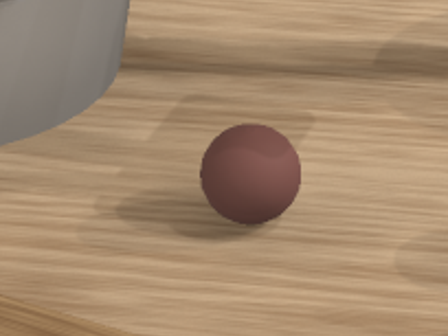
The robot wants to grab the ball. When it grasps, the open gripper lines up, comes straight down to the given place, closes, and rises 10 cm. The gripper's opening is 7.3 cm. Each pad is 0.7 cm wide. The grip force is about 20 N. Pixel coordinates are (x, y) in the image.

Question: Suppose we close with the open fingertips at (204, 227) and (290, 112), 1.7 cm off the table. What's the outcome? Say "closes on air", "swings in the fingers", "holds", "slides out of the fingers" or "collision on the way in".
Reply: holds
